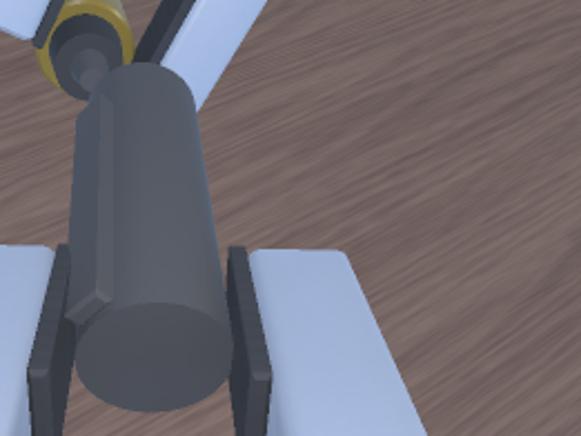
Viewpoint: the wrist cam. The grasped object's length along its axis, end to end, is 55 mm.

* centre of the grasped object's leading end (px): (141, 112)
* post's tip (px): (92, 80)
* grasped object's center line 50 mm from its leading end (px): (153, 327)
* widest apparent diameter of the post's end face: 24 px
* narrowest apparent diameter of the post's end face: 23 px
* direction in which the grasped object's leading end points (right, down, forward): [-0.04, -0.66, 0.75]
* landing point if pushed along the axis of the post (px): (127, 69)

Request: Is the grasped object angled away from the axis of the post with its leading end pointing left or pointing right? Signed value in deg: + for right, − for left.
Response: 7

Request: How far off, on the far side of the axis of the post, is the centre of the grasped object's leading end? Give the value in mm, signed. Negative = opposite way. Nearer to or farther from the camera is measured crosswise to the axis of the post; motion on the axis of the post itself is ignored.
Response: 0

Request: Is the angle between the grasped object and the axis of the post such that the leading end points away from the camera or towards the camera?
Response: towards

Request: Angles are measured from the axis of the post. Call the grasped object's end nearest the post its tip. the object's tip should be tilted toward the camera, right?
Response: no
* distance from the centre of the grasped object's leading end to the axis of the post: 7 mm
